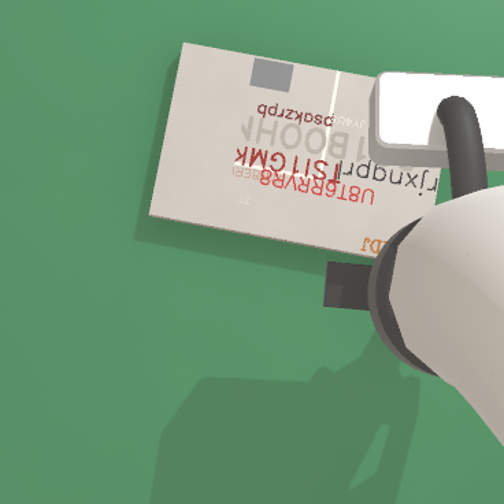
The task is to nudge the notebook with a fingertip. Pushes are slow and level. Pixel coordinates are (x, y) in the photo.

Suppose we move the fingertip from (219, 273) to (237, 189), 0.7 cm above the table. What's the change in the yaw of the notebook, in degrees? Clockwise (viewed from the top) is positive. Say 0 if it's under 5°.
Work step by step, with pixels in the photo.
In the photo, it goes mostly up.
The center of mass is at (301, 154).
The push's line passes left of the center of mass.
Pushing up, left of the center of mass, turns it clockwise.
Answer: 12
